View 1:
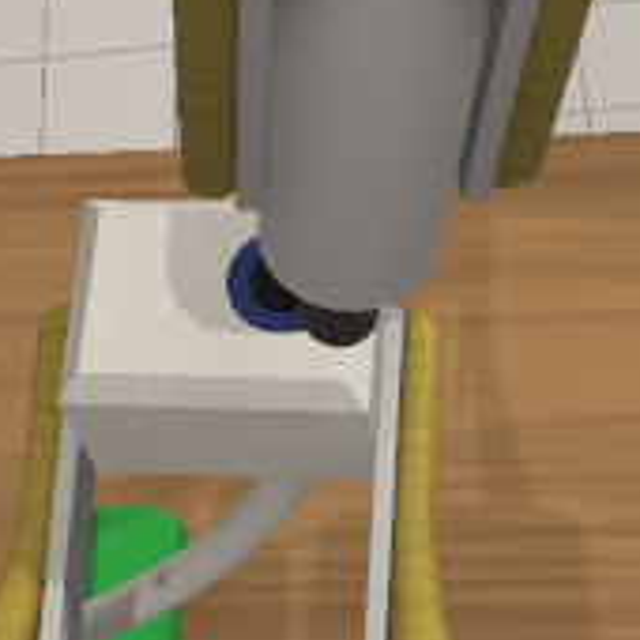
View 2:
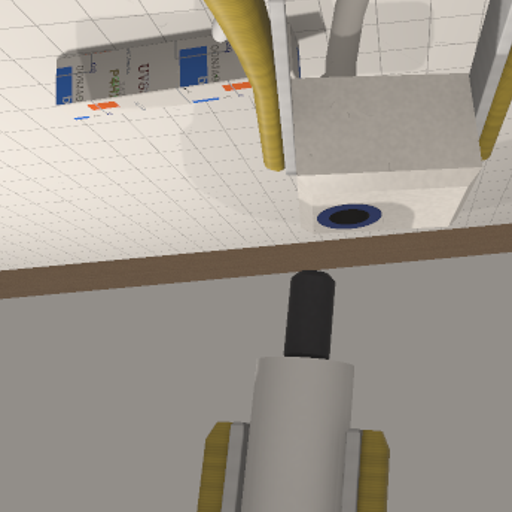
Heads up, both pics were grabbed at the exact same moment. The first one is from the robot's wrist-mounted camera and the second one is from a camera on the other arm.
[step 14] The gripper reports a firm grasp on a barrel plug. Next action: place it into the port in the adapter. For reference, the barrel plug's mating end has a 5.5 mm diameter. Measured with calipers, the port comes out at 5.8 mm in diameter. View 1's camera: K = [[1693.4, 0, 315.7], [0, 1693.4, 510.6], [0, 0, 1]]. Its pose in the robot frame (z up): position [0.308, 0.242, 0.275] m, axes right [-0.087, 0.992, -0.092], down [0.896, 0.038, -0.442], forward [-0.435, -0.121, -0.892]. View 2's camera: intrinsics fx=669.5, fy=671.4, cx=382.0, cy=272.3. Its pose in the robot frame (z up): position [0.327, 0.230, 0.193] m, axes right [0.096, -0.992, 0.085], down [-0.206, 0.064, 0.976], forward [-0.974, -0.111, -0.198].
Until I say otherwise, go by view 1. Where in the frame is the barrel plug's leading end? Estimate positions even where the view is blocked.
(337, 318)

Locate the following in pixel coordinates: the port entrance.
(285, 279)

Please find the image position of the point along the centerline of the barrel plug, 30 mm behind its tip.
(374, 34)

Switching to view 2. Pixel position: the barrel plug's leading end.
(313, 274)

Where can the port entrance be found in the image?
(349, 216)

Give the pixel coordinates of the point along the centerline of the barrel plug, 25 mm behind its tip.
(295, 487)

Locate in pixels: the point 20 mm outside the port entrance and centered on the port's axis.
(361, 357)

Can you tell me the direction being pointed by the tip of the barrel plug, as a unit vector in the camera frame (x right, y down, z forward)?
[0.06, -0.97, 0.25]

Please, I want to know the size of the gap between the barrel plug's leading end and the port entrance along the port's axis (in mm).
10.8 mm

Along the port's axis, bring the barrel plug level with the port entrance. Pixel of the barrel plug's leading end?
(308, 193)

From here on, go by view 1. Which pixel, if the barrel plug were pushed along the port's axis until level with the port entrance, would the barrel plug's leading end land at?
(350, 384)

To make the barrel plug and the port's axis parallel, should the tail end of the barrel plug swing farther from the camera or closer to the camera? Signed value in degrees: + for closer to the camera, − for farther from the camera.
1

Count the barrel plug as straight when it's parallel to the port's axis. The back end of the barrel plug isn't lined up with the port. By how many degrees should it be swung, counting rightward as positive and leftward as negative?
-9°

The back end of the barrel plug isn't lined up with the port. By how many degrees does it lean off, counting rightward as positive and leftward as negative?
+9°

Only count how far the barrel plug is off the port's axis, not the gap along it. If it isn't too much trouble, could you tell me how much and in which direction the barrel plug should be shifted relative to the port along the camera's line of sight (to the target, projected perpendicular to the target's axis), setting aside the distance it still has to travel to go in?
9.8 mm away from the camera

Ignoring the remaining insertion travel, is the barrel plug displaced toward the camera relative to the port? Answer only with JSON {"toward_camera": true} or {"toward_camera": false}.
{"toward_camera": true}

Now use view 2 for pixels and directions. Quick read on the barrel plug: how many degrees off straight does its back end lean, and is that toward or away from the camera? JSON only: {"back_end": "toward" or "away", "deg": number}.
{"back_end": "away", "deg": 3}

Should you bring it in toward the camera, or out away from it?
Out away from it

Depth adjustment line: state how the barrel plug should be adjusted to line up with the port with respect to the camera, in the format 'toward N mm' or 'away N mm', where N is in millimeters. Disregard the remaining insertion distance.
away 8.9 mm
